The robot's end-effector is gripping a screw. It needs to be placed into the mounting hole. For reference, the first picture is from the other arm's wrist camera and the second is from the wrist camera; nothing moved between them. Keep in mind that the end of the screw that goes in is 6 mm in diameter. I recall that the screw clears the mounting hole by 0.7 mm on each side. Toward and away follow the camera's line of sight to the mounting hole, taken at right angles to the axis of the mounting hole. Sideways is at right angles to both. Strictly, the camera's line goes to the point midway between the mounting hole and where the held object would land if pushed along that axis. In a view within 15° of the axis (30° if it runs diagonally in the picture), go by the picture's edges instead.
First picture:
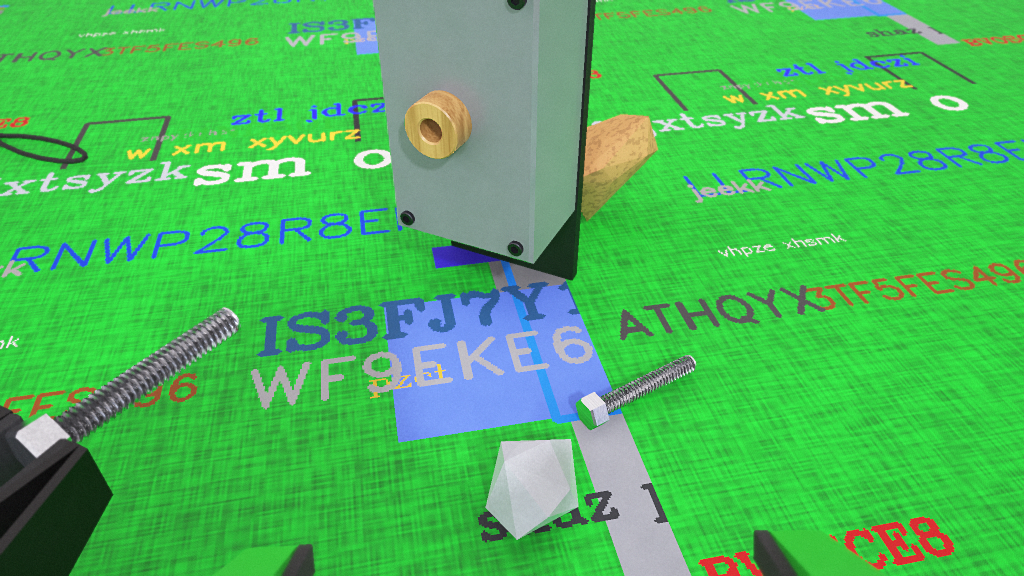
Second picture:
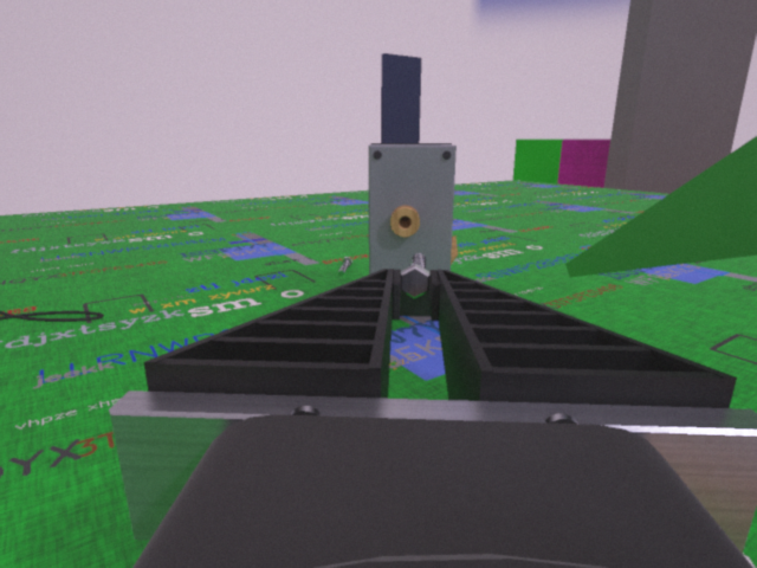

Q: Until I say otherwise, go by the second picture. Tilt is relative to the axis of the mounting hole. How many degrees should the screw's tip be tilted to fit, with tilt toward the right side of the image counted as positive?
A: -3.7°
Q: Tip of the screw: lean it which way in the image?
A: Left
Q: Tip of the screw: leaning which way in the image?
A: Right
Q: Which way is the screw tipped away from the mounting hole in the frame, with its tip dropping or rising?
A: dropping
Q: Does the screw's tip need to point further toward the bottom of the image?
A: No
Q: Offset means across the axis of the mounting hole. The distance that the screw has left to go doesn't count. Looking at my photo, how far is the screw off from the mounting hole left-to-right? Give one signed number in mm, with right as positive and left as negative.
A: +6 mm
